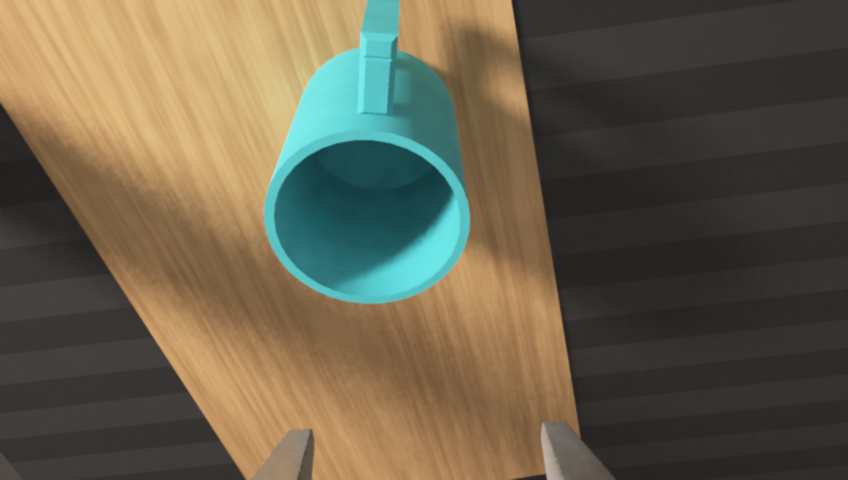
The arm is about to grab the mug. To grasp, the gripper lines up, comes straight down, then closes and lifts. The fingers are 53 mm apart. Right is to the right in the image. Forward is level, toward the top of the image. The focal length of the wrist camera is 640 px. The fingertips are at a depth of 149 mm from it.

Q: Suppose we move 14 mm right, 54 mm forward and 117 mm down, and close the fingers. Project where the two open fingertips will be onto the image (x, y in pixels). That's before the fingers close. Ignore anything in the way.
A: (383, 47) and (540, 42)

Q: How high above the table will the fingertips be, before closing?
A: 66 mm

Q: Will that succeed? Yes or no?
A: No

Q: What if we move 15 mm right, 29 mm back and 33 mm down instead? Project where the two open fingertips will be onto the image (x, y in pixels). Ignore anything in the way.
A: (387, 409) and (562, 403)

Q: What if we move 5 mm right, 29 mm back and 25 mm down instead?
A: (352, 430) and (535, 425)

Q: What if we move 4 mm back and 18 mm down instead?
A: (323, 390) and (528, 384)
